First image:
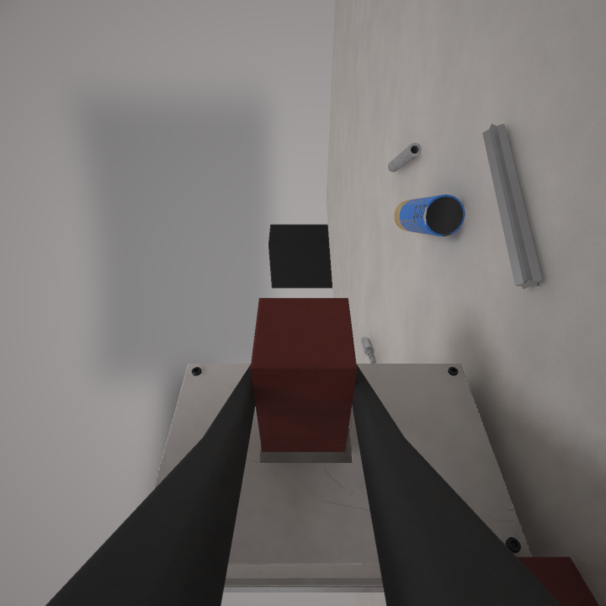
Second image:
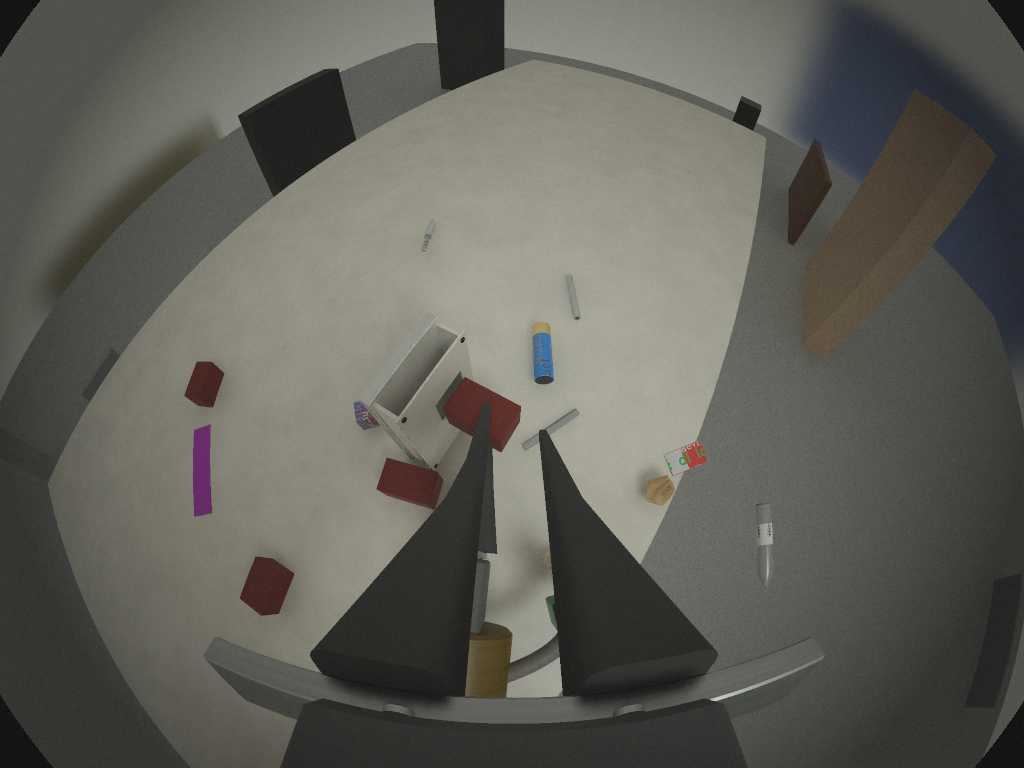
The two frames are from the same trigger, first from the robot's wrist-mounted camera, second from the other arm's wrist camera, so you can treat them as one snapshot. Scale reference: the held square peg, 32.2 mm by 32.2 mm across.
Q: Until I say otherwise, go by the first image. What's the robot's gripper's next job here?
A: It's lined up and straight, so slide it straight in.

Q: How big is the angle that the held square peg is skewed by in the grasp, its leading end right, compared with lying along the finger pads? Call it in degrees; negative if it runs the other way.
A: 0

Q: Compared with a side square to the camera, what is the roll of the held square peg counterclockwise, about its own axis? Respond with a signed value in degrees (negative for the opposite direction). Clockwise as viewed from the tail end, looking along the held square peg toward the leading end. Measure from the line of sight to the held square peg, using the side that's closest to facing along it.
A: 0
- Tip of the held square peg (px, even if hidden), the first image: [303, 416]
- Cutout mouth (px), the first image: [306, 421]
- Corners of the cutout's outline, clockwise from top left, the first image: [266, 386], [345, 386], [352, 462], [259, 462]
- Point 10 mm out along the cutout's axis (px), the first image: [306, 408]
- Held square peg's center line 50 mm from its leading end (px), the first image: [303, 333]
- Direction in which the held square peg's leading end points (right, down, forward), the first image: [0.00, 0.74, 0.67]
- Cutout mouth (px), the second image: [451, 397]
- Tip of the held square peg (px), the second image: [456, 400]
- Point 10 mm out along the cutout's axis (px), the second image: [461, 402]
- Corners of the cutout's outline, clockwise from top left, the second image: [460, 369], [465, 389], [442, 422], [435, 405]
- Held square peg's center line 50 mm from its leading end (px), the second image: [508, 428]
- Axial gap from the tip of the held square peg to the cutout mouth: 5.4 mm
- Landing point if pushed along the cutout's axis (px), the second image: [450, 397]
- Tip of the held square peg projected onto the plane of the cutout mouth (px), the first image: [303, 423]
